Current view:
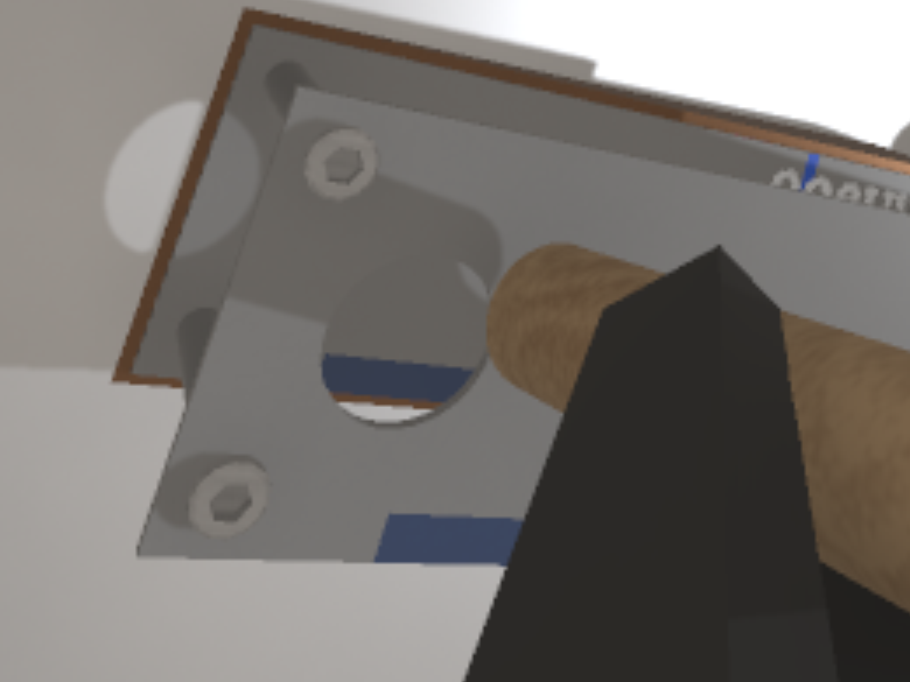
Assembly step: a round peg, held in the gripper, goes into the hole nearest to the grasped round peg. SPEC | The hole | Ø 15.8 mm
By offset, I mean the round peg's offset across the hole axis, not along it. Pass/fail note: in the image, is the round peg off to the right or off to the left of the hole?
Off to the right
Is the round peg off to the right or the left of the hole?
It's off to the right.
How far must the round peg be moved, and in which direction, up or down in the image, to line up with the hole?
2.4 mm down
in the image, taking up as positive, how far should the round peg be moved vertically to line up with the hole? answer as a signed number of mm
-2.4 mm
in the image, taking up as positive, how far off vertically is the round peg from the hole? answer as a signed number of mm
+2.4 mm
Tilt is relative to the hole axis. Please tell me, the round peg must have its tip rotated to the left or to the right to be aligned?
To the right.
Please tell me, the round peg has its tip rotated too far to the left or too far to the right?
Too far to the left.
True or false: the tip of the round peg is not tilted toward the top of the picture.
True
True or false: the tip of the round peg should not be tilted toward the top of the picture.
False
